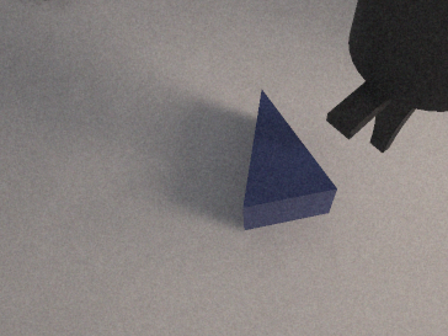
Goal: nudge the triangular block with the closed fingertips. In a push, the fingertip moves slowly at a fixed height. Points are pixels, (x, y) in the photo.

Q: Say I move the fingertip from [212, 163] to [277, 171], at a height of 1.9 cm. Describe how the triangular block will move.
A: It slides along with almost no turn.
